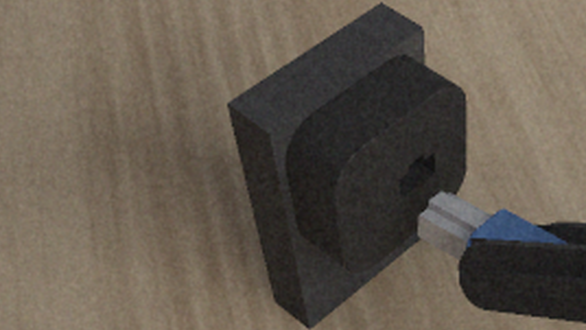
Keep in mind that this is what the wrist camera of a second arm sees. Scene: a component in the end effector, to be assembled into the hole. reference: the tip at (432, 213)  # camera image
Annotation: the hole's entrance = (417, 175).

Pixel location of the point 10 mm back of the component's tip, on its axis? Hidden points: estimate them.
(465, 232)

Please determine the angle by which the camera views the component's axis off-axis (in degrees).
65

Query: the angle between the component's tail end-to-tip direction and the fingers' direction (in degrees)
28

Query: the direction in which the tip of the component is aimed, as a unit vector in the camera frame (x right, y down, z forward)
[-0.82, -0.46, 0.35]

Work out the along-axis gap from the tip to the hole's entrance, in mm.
7.3

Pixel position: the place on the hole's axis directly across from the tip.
(439, 190)

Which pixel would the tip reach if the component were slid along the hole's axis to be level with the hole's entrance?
(410, 198)

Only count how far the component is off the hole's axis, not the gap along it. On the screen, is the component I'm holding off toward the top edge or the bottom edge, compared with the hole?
bottom

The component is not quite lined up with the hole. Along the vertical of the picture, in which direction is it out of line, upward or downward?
Downward

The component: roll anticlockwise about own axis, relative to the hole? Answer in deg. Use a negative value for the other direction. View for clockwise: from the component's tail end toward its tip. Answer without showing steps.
-10

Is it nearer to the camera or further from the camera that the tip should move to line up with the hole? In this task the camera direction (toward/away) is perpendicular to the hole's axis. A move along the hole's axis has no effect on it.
nearer

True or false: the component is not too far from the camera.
False

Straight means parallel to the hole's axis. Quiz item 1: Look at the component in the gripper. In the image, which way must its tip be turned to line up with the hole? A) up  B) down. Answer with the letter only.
A

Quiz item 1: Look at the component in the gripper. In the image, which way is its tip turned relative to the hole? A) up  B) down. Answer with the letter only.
B

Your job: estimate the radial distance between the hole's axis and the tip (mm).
6.3
